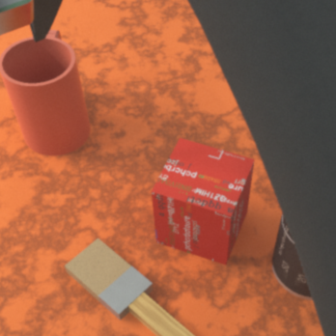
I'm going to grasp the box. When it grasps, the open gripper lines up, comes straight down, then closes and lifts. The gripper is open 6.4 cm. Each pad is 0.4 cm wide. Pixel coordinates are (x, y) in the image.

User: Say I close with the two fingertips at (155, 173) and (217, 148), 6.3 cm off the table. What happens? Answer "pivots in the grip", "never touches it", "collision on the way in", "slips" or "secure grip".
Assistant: slips
